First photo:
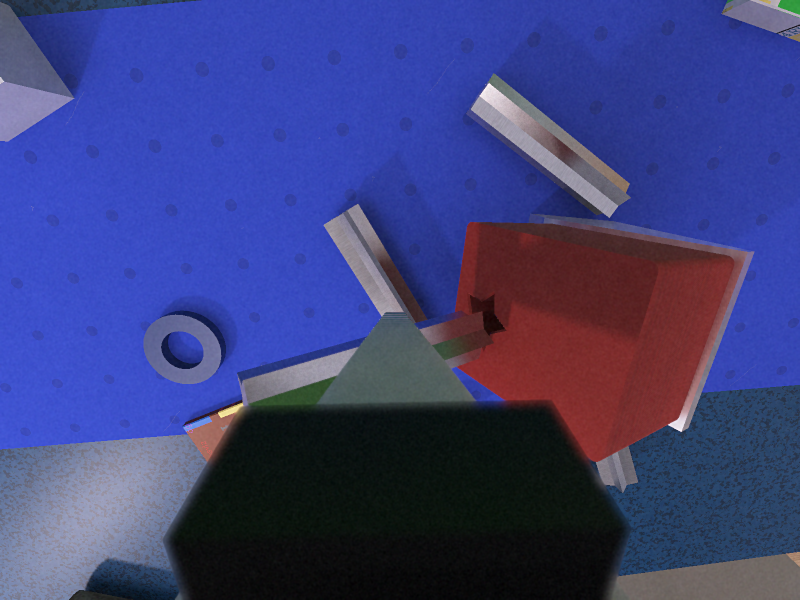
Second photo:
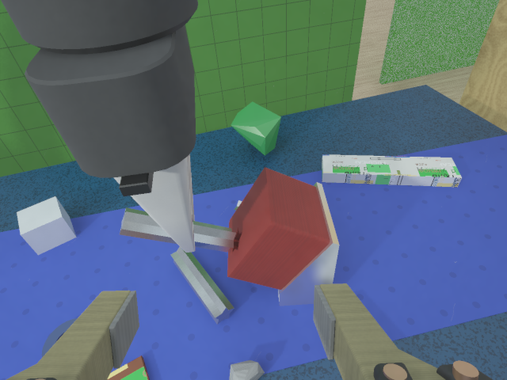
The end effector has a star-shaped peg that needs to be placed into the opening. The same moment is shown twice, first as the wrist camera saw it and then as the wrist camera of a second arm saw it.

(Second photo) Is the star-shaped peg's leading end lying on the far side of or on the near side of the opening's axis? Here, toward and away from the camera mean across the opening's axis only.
near side

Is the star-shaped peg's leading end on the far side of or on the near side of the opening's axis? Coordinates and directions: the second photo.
near side

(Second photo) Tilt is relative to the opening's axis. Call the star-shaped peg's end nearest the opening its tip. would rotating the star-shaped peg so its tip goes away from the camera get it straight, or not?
no
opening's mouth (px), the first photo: [481, 318]
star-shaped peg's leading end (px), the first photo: [474, 332]
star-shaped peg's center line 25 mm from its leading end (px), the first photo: [418, 350]
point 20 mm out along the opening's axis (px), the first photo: [440, 324]
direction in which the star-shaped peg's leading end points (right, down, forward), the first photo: [0.85, -0.20, 0.48]
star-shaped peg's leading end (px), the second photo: [230, 240]
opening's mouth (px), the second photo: [235, 240]
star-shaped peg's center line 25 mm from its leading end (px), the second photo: [200, 234]
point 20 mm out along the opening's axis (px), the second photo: [212, 234]
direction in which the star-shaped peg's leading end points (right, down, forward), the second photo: [0.88, 0.23, 0.41]
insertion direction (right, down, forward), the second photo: [0.89, 0.31, 0.33]
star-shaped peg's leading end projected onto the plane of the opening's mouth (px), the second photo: [237, 242]
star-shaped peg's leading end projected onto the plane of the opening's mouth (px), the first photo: [486, 330]
